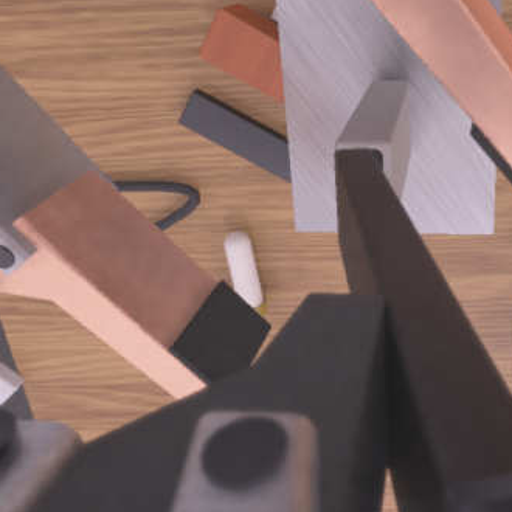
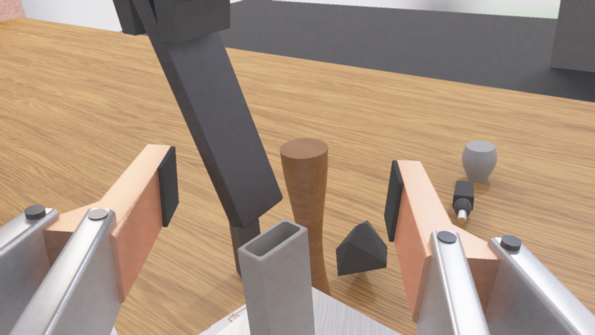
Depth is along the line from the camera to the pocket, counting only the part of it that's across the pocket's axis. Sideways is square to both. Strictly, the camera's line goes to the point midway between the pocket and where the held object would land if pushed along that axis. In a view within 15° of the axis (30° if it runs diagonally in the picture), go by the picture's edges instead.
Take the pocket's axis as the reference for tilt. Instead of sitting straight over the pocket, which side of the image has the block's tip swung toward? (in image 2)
Right
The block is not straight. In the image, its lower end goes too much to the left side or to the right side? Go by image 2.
right
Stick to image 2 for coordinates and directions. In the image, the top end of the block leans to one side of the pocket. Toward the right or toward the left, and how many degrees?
Toward the left, 14°
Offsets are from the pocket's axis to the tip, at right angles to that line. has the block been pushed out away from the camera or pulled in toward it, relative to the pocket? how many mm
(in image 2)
pulled in toward the camera, 3.1 mm
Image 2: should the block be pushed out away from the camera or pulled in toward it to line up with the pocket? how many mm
pushed out away from the camera, 3.1 mm
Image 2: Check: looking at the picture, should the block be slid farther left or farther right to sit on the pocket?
Farther right
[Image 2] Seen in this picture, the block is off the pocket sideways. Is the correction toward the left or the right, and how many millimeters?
Toward the right, 3.7 mm
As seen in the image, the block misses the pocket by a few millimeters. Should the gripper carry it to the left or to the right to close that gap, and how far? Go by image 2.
To the right, 3.7 mm
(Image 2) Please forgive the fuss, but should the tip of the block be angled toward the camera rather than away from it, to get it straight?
No
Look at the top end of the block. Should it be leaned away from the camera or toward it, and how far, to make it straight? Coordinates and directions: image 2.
Toward the camera, 8 degrees
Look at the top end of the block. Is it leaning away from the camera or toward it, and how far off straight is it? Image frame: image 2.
Away from the camera, 8 degrees
